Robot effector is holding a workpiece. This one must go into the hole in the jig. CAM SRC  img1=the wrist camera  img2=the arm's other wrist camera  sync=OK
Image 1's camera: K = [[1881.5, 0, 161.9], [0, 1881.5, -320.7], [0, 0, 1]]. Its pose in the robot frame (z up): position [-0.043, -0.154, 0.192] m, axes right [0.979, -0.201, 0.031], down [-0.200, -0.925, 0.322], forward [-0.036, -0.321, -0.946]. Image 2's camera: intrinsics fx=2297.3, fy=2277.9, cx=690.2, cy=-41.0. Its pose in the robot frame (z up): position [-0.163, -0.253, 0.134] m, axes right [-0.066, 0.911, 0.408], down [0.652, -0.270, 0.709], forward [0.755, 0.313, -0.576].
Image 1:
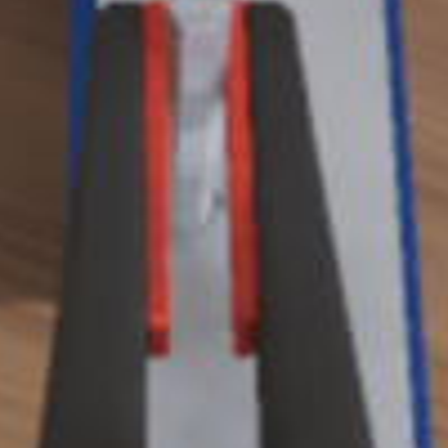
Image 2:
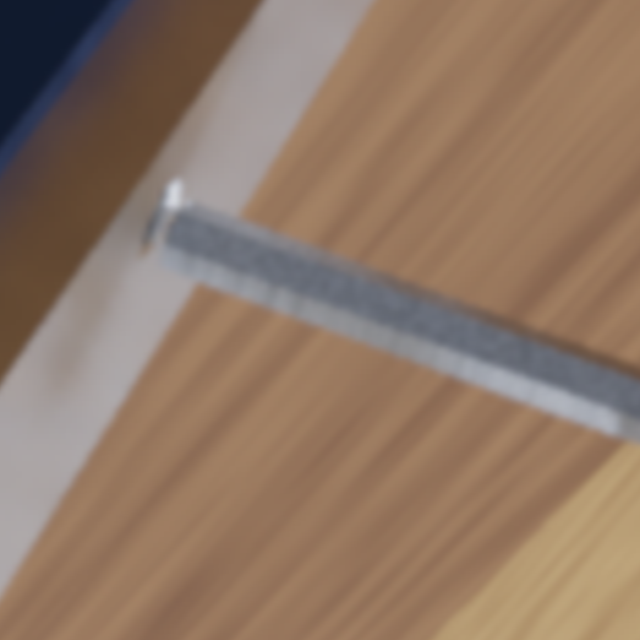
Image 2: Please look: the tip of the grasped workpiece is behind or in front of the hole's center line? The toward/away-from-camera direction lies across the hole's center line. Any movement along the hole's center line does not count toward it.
In front

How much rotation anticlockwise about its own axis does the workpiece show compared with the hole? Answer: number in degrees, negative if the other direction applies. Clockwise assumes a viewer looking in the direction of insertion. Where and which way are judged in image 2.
0

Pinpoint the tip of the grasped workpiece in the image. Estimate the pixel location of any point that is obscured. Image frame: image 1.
(187, 210)

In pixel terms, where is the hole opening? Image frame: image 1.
(193, 202)

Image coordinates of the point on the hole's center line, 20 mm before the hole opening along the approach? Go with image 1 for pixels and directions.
(207, 135)

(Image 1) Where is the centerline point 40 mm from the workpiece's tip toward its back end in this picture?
(196, 37)

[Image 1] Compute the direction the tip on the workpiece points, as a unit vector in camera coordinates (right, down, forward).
[0.00, 0.52, 0.86]

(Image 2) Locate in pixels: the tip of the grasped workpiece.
(172, 232)

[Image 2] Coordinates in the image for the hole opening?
(160, 218)

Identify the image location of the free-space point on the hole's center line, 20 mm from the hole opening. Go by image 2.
(490, 358)

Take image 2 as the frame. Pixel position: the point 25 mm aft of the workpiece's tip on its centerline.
(597, 389)

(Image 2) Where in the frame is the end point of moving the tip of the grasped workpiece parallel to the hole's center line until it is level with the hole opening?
(153, 224)

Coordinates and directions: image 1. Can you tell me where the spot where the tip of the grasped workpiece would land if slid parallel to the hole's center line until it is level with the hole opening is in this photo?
(186, 214)

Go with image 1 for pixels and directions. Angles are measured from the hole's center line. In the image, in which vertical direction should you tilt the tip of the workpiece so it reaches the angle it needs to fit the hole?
Up

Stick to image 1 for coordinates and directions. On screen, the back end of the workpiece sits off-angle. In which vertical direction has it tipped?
Up
